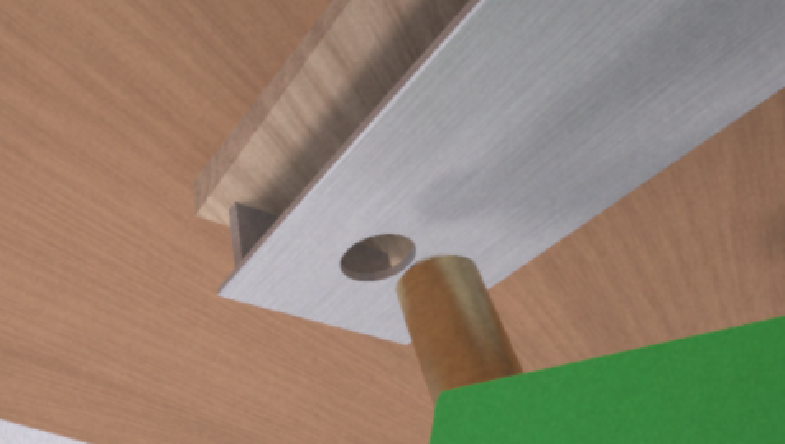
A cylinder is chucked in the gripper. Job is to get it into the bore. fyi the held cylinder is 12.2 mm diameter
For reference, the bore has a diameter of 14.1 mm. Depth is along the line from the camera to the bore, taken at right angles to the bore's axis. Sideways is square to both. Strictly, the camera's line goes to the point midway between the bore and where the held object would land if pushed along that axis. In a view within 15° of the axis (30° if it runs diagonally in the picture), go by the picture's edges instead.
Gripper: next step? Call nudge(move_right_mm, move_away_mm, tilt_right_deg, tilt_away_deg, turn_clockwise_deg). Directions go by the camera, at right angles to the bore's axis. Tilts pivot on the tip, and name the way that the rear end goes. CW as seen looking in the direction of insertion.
nudge(-7.7, 12.4, -2, 1, 0)
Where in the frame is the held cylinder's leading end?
(432,272)
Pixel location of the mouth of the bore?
(377,258)
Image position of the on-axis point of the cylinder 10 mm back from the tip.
(452,325)
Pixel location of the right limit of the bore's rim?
(416,247)
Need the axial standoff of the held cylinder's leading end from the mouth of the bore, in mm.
14.5
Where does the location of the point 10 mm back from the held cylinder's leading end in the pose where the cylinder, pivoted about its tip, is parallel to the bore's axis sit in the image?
(450,326)
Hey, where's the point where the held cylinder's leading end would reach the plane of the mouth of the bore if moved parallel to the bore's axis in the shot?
(409,203)
